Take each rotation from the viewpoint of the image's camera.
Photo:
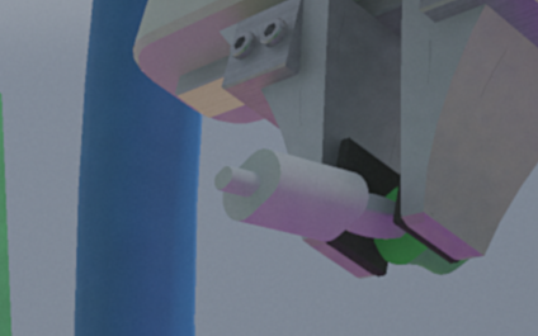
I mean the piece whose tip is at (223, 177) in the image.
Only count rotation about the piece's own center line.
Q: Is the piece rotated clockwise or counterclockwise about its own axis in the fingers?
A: counterclockwise
